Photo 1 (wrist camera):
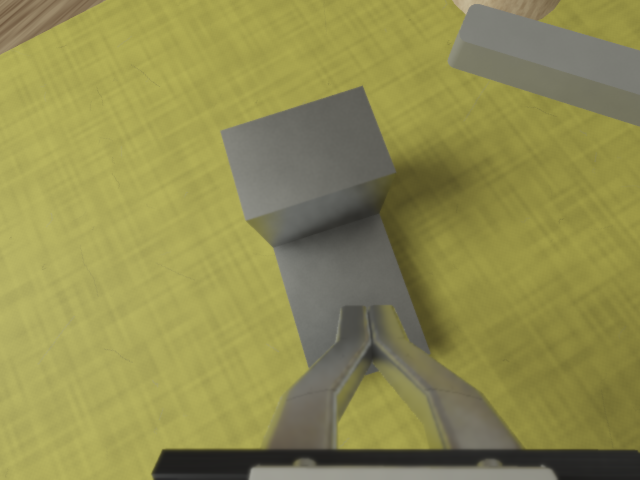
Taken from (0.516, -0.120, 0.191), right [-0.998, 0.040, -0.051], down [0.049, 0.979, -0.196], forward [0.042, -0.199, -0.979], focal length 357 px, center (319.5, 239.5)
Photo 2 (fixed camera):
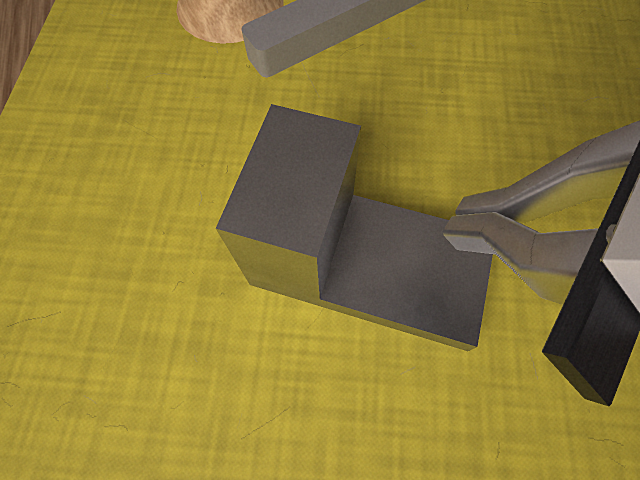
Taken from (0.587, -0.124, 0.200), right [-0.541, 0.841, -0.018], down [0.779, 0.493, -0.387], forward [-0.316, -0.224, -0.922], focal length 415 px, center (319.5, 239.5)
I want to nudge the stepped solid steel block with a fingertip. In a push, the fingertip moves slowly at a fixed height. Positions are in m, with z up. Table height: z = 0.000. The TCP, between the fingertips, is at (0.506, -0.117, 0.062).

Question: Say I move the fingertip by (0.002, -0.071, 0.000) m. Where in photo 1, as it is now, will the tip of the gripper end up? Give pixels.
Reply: (351, 131)

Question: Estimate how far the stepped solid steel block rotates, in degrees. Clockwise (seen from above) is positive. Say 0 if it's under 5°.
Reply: -20

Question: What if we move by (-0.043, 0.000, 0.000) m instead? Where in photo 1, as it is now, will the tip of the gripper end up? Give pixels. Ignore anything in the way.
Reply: (490, 313)

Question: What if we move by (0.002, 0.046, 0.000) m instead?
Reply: (368, 461)

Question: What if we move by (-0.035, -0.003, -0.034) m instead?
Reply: (440, 306)

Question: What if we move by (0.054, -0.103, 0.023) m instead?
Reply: (200, 26)
